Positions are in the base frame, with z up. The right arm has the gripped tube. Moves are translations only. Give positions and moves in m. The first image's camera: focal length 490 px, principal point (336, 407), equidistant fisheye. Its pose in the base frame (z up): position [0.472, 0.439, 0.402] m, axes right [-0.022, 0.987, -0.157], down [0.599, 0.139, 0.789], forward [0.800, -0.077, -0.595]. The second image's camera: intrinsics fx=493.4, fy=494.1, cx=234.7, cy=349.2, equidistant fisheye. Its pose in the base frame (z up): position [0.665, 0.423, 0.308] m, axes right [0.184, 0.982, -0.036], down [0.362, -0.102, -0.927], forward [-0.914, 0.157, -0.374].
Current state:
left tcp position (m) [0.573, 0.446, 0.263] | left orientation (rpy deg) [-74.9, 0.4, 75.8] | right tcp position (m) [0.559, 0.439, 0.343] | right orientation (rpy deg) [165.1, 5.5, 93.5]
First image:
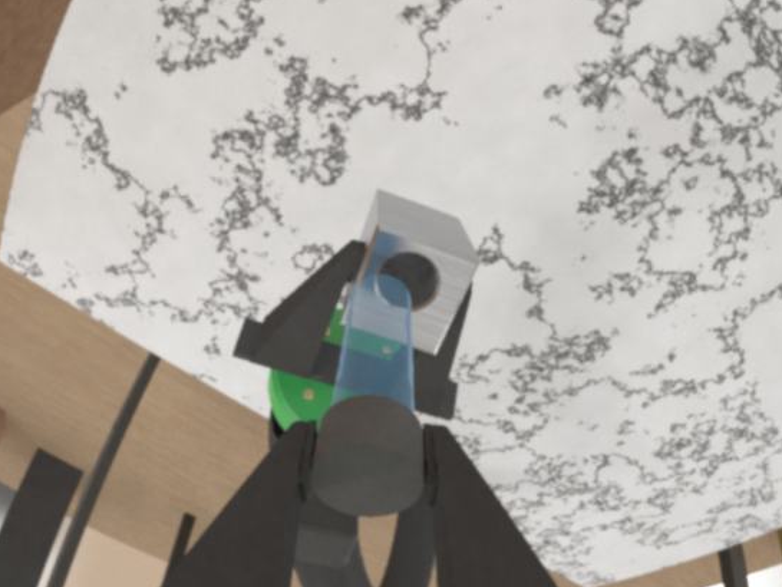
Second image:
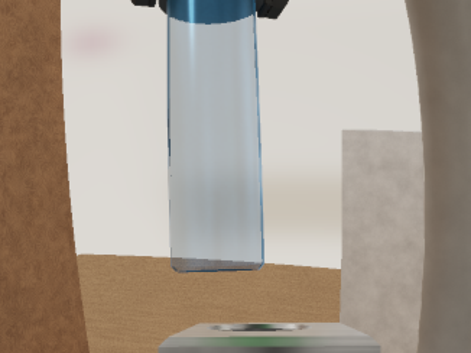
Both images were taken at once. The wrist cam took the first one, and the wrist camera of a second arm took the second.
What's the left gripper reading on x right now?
0.573 m

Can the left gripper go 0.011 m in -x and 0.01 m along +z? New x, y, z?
[0.562, 0.446, 0.273]

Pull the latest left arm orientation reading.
[-74.9, 0.4, 75.8]
